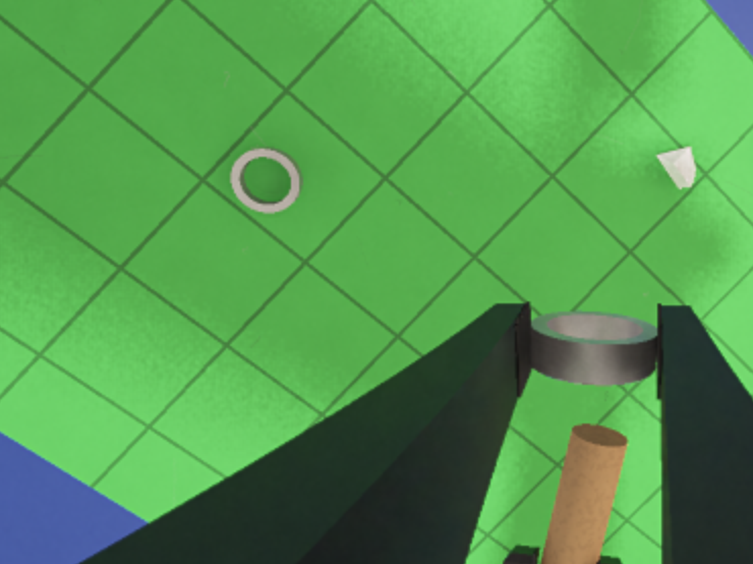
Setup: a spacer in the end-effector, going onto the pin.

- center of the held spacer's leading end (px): (592, 365)
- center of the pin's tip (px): (600, 435)
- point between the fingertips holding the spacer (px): (594, 336)
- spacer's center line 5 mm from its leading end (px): (593, 342)
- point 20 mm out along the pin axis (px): (621, 347)
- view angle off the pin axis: 71°
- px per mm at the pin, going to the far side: 1.6
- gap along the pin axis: 14.7 mm
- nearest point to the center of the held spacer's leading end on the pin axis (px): (615, 371)
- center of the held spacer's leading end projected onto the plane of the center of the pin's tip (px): (577, 428)
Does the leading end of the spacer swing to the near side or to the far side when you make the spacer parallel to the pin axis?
near side
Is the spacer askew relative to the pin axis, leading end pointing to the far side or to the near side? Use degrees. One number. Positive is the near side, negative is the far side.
-3
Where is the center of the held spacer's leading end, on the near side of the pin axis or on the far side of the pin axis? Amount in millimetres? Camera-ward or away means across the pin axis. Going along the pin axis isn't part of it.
far side, 0.5 mm
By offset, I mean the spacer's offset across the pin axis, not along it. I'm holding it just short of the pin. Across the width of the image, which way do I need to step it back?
To the right.
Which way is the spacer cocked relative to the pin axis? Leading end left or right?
right
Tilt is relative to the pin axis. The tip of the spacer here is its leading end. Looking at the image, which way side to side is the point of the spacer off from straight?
Right
